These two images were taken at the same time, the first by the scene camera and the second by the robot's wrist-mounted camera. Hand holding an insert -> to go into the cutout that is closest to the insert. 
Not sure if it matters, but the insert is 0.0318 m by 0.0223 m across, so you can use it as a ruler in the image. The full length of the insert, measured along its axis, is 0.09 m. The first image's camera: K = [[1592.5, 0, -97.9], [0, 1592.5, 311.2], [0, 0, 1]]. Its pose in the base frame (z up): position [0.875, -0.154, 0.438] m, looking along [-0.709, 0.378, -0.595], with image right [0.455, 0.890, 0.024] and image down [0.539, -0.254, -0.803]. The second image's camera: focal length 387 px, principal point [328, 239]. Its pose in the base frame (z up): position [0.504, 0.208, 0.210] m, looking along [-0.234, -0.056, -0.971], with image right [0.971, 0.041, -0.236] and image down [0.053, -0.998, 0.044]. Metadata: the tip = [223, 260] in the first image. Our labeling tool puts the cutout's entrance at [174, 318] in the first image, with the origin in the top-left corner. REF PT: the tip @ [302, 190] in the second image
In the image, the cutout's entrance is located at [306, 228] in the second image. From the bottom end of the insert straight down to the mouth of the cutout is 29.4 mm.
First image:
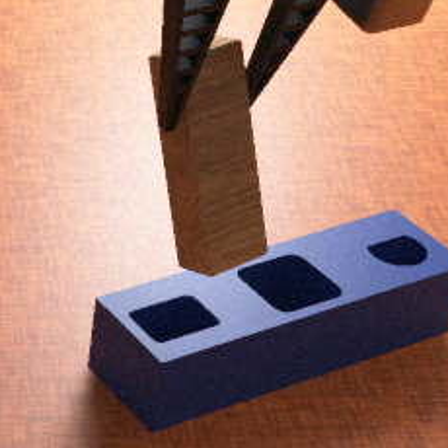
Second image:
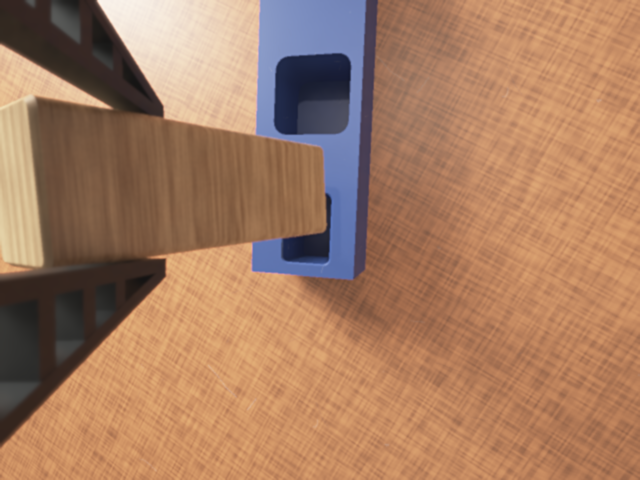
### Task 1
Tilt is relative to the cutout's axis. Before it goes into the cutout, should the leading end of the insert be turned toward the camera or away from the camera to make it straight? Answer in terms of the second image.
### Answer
away
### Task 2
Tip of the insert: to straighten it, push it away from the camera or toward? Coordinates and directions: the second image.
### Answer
Away
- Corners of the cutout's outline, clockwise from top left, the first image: [127, 313], [189, 294], [221, 323], [157, 343]
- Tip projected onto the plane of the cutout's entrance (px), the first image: [213, 317]
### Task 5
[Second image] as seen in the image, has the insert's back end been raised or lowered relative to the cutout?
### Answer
it's been lowered.
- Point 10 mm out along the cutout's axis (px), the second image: [299, 229]
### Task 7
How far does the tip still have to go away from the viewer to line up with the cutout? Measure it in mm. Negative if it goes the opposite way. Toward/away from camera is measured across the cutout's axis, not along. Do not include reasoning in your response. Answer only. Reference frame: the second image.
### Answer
6.2
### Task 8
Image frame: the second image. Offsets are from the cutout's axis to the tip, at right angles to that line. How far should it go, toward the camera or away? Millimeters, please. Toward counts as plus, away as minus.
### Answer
-6.2 mm
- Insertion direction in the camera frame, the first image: [-0.02, 0.80, 0.60]
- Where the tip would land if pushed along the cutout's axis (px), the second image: [322, 195]
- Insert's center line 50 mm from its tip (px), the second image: [192, 189]
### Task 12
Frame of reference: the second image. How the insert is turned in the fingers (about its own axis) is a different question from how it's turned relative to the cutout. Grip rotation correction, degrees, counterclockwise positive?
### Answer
+2°
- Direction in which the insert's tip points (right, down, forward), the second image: [0.55, -0.10, 0.83]
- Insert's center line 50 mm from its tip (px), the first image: [207, 145]
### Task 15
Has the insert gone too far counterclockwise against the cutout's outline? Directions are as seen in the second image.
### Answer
Yes
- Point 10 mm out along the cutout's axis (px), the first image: [177, 299]
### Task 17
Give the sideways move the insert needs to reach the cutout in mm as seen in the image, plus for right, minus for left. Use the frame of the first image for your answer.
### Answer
-16.1 mm
